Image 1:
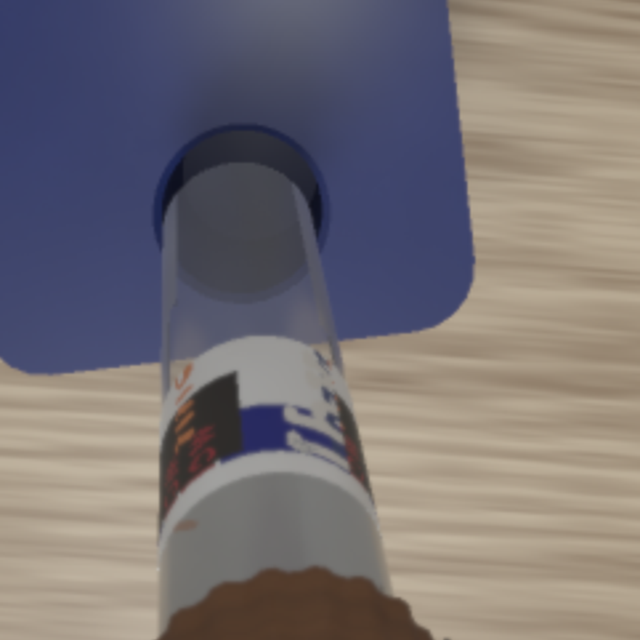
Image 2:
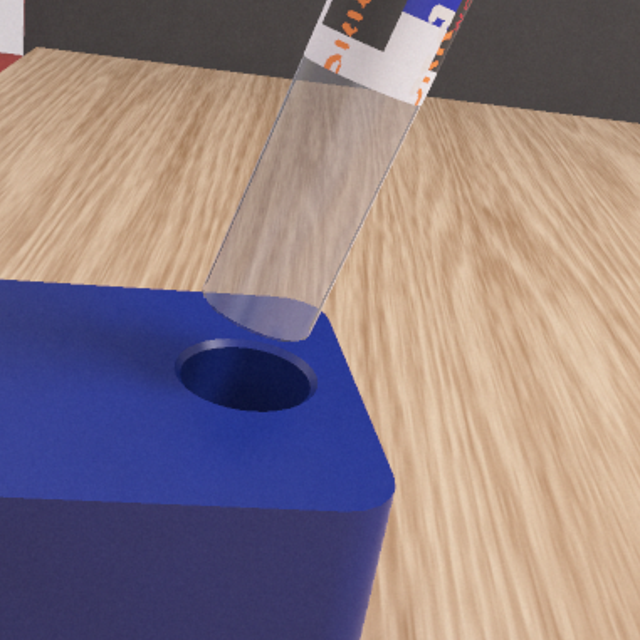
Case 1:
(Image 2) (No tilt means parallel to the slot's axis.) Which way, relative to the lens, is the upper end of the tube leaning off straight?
Away from the lens

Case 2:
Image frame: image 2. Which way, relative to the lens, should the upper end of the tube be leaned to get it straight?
Toward the lens

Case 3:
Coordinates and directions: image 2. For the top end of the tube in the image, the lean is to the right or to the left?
right

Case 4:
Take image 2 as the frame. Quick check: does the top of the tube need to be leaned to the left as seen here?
Yes.

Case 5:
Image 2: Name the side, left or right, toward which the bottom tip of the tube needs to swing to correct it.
right
